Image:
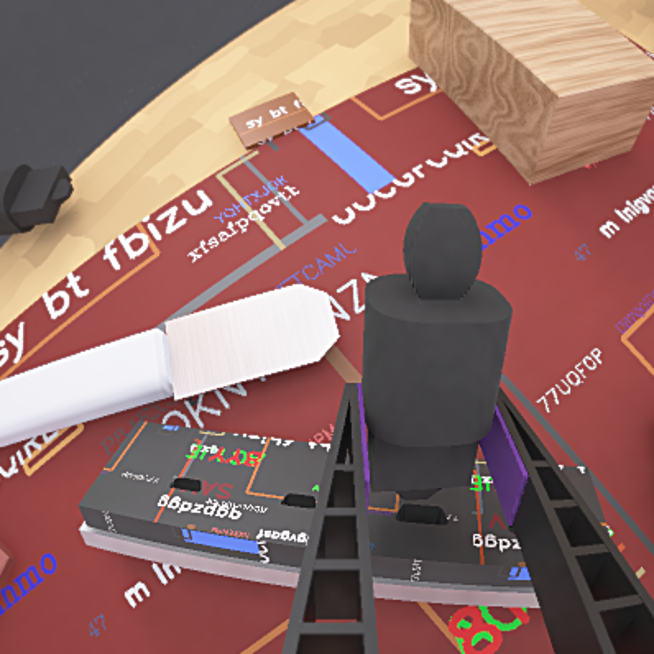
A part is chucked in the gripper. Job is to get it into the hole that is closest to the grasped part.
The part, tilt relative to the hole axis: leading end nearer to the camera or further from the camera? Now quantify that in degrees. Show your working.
Leading end at (415, 496)
50 mm back along its center line: (436, 307)
If it were straight, that would be at (440, 308)
The difference has a component of 1.3 px further from the camera
At about 1.96 px/mm, that's 1.3 / 1.96 = 0.7 mm
Its tail end leans asin(0.7 / 50) = 1° that way, so its leading end points nearer to the camera
Final answer: 1° nearer
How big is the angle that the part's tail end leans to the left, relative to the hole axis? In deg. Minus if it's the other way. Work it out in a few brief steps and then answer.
Leading end at (415, 496)
50 mm back along its center line: (436, 307)
If it were straight, that would be at (440, 308)
The difference has a component of 3.9 px to the left
At about 5.11 px/mm, that's 3.9 / 5.11 = 0.8 mm
Its tail end leans asin(0.8 / 50) = 1° that way, so its leading end points to the right
Final answer: 1
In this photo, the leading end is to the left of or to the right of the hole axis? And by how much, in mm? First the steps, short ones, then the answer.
Leading end at (415, 496), hole at (422, 514)
Gap along the axis ≈ 2.7 mm
Pushed straight in, it lands at (414, 504)
Its miss has a component of 9.3 px to the left
Scale that way ≈ 4.02 px/mm
Offset = 9.3 / 4.02 = 2.3 mm
Final answer: 2.3 mm left
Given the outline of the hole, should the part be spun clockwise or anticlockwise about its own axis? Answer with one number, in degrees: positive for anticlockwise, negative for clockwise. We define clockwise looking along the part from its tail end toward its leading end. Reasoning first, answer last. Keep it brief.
Across its leading end, its midline runs from (403, 497) to (426, 495)
Matched to the hole, that would run from (403, 495) to (427, 497)
So it's rolled about 12° anticlockwise
Final answer: -12
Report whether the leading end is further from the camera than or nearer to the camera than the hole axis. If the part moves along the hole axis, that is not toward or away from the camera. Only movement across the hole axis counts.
further
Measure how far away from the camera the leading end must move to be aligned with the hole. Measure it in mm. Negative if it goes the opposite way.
-3.1
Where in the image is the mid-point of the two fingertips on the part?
(420, 407)
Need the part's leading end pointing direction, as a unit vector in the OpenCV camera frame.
[-0.05, 0.86, 0.51]
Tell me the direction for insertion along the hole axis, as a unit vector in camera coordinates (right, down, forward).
[-0.06, 0.85, 0.52]
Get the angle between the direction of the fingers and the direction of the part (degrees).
91
